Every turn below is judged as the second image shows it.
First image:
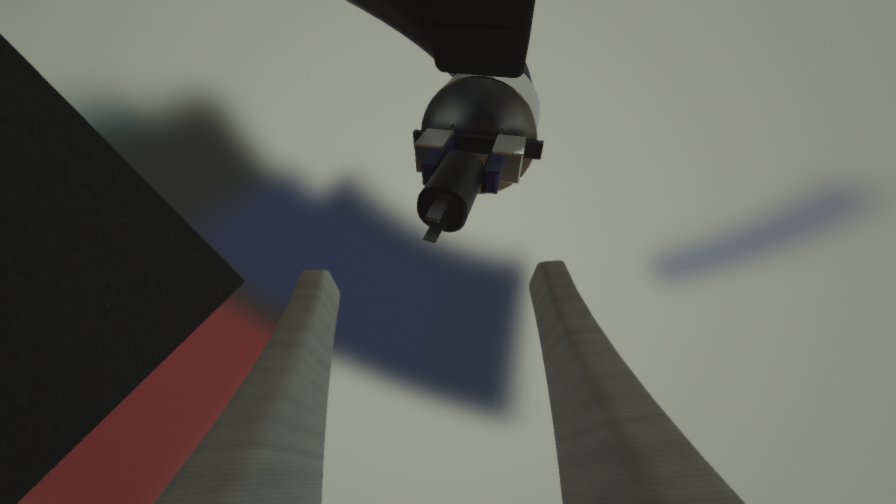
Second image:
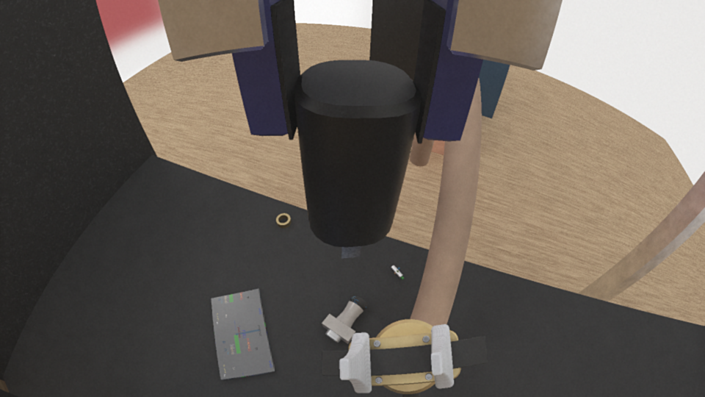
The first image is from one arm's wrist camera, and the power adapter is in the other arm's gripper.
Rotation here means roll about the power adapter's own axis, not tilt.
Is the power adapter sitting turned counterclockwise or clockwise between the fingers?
counterclockwise
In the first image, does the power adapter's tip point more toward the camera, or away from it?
toward
